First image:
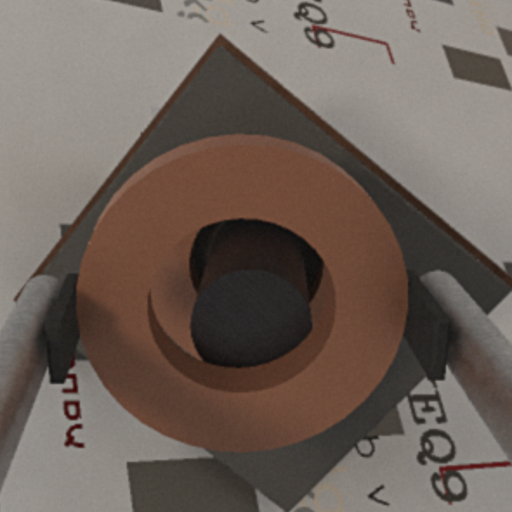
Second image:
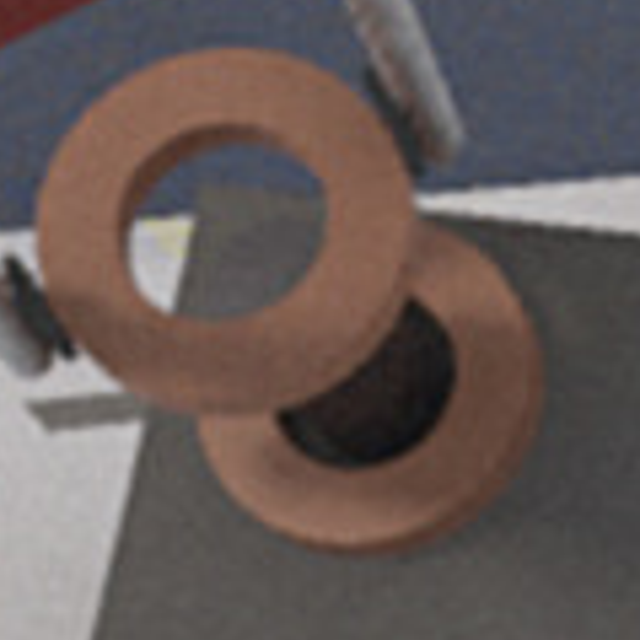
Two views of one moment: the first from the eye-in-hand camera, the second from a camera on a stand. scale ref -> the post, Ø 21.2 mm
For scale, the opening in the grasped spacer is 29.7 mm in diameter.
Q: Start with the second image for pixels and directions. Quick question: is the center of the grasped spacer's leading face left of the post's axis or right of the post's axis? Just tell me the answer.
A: Left
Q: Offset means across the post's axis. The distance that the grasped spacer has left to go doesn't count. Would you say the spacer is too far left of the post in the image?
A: Yes
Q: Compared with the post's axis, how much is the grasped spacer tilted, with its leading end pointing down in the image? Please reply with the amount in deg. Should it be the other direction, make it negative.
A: -1
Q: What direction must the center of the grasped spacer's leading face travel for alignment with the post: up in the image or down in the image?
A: Down
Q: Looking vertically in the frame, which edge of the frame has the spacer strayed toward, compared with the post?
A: The top edge
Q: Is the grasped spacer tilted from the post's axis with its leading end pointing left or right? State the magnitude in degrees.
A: 6° left
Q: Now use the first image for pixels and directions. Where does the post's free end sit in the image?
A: (250,327)
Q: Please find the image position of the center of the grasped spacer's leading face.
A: (238,288)
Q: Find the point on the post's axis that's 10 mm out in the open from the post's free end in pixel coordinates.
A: (249,348)
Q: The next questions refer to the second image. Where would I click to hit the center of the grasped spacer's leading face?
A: (235,242)
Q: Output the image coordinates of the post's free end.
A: (279,287)
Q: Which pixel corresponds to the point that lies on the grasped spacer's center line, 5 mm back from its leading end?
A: (228,231)
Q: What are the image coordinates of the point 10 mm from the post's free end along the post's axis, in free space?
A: (257,263)
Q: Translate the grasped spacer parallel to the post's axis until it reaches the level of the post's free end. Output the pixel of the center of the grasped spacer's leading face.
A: (242,250)
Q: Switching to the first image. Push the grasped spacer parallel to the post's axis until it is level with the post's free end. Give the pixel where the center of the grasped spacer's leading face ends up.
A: (239,283)
